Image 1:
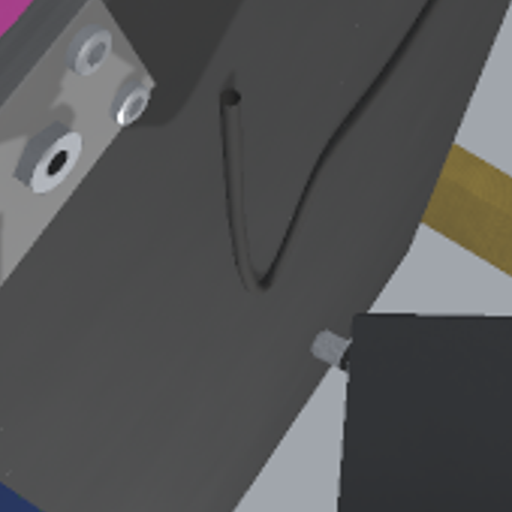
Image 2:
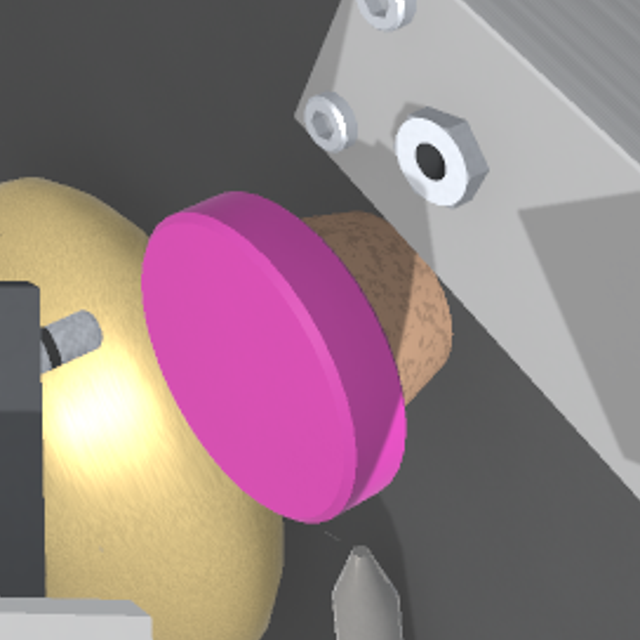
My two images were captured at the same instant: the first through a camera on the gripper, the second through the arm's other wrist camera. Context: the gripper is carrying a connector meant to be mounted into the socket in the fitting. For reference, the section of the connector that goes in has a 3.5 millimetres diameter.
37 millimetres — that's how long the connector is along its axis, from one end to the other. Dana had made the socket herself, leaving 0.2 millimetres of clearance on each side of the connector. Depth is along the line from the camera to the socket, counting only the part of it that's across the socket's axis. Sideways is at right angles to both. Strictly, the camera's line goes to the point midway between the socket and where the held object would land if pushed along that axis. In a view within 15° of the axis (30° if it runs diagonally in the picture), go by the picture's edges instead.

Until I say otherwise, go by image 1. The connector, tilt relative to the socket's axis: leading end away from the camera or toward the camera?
away
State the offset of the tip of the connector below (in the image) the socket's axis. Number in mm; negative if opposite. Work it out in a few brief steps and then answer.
Leading end at x=316, y=341, socket at x=57, y=162
Gap along the axis ≈ 40.6 mm
Pushed straight in, it lands at x=53, y=175
Its miss has a component of 13.2 px down in the image
Scale that way ≈ 7.99 px/mm
Offset = 13.2 / 7.99 = 1.7 mm
So: 1.7
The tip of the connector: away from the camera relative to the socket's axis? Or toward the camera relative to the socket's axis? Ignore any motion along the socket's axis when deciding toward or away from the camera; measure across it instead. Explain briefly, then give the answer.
Image 1: leading end at x=316, y=341, socket at x=57, y=162
Image 2: leading end at x=96, y=326, socket at x=430, y=161
Let g be the gap along the axis, d the offset away from image 1's camera, and s the offset downward in image 1
s ≈ 1.6 mm
In image 1 it looks 37.5 mm out along the axis: 0.91 g + 0.42 d = 37.5
In image 2 it looks 30.6 mm out along the axis: 0.78 g - 0.55 d - 0.29 s = 30.6
Solving: g = 40.7 mm, d = 1.2 mm
So: away
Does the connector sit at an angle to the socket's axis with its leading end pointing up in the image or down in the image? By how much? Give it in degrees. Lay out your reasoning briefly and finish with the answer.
Leading end at x=316, y=341
10 mm back along its center line: x=386, y=376
If it were straight, that would be at x=384, y=383
The difference has a component of 7.1 px up in the image
At about 8.34 px/mm, that's 7.1 / 8.34 = 0.9 mm
Its back end leans asin(0.9 / 10) = 5° that way, so its leading end points down in the image
So: down, 5°
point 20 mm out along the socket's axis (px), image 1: x=185, y=243
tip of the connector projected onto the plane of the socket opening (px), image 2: x=446, y=164
